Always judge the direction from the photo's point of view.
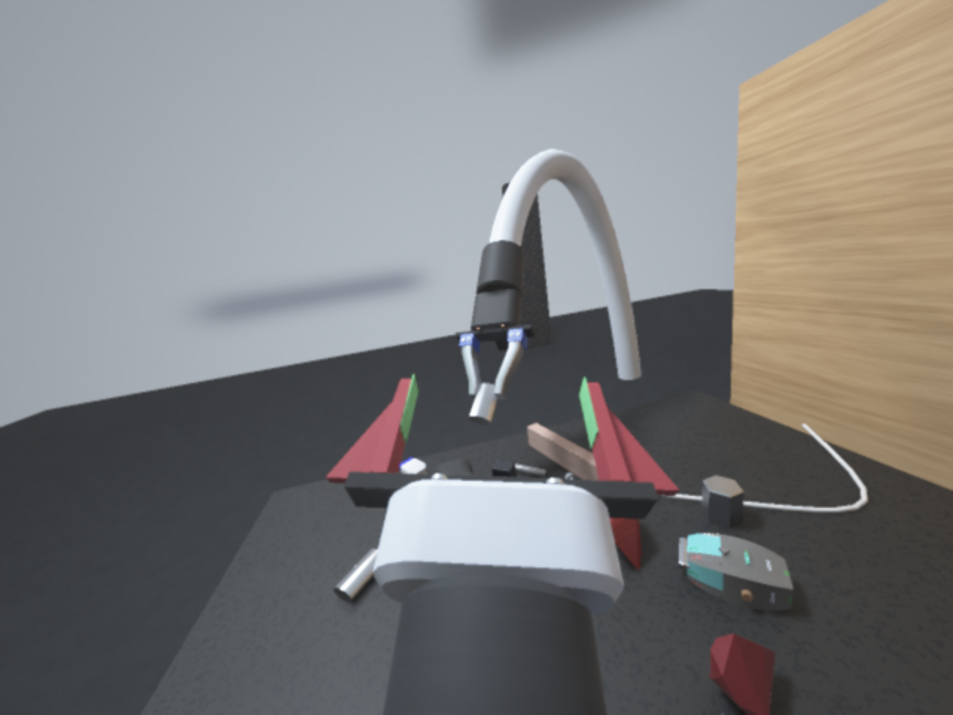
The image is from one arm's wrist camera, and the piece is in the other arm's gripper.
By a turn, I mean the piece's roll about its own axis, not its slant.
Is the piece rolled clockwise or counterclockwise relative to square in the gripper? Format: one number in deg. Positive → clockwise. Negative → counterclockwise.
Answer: 23.0

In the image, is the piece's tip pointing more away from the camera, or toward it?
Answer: Toward
